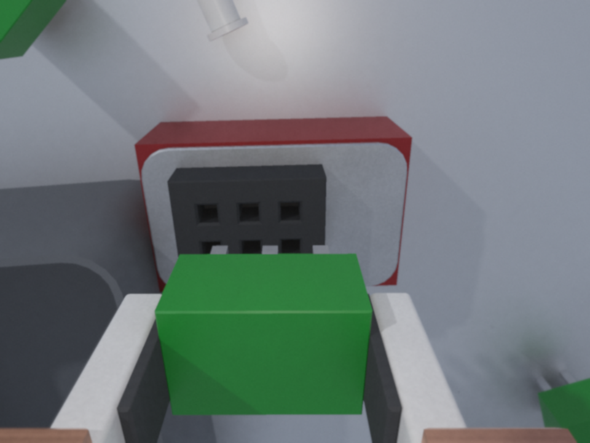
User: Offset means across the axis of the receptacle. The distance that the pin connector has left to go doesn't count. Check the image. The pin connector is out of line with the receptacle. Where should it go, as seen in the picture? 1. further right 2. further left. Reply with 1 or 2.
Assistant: 2
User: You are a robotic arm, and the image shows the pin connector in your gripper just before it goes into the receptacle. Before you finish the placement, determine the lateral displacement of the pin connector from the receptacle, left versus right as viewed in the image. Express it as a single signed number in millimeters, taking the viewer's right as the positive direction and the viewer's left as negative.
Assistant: +6 mm
